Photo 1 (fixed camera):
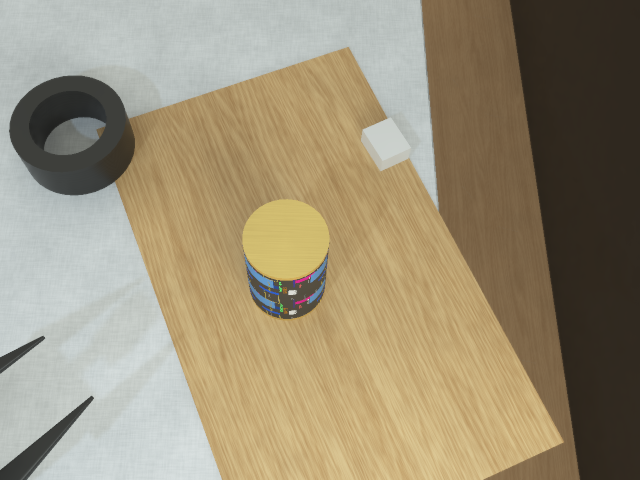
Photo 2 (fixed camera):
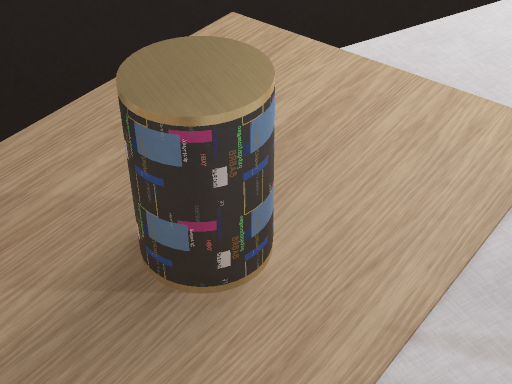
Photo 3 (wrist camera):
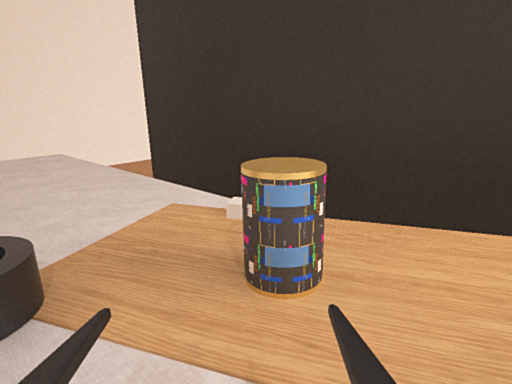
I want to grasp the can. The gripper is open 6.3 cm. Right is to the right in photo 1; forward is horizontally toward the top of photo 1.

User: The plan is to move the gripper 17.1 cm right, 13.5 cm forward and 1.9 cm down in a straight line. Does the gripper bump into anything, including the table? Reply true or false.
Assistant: true
